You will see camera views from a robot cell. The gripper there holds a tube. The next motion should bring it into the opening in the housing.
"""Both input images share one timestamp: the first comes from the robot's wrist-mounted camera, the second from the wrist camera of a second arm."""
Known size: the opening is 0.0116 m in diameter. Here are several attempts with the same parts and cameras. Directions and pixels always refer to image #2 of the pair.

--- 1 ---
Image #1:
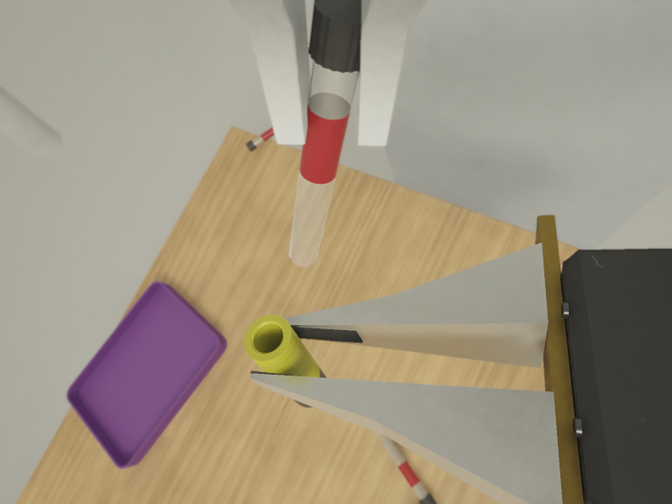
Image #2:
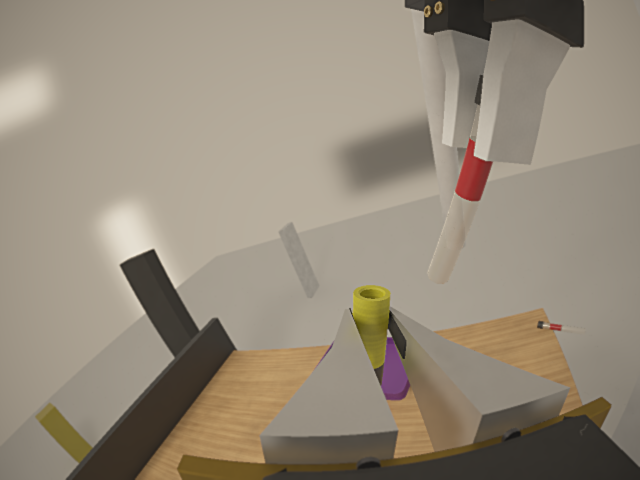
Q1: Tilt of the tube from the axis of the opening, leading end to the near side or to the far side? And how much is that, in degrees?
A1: 20 deg to the far side
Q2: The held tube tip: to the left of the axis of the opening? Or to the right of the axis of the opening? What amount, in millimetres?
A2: 31 mm right
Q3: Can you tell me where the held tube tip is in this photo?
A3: (437, 276)
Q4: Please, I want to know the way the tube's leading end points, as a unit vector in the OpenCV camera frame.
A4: [-0.05, 0.79, 0.62]

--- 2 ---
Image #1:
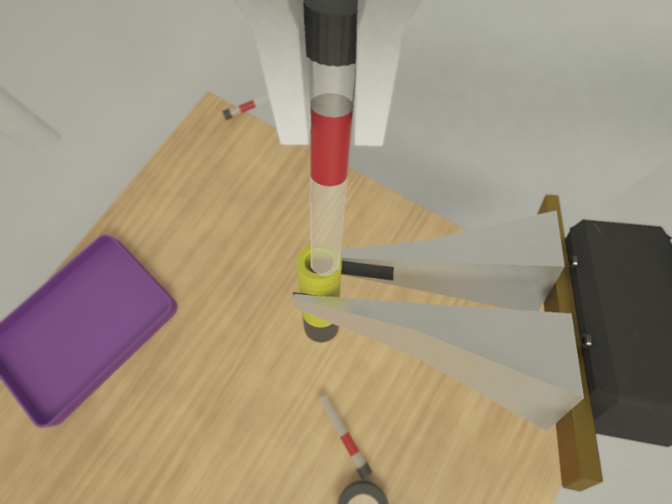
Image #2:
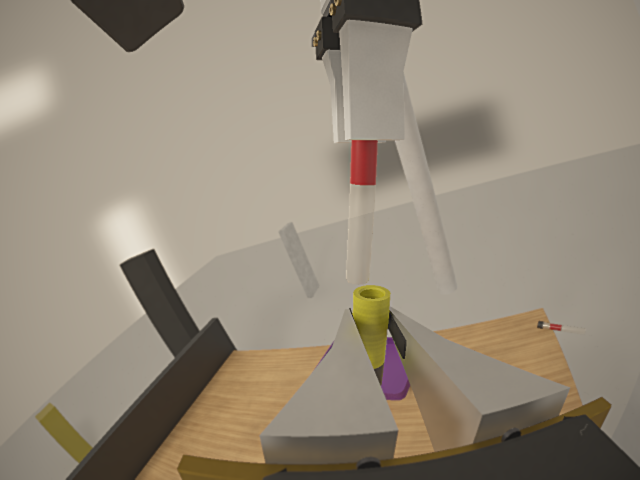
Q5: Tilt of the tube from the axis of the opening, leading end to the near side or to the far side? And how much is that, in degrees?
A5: 1 deg to the far side
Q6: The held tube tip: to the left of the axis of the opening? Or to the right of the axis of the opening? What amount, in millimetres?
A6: 7 mm left
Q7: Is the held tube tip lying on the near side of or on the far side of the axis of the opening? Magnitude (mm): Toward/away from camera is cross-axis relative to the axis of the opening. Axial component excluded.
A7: 6 mm to the near side
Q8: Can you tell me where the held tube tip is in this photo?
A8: (357, 280)
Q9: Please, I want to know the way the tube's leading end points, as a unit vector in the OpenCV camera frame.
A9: [-0.02, 0.95, 0.30]
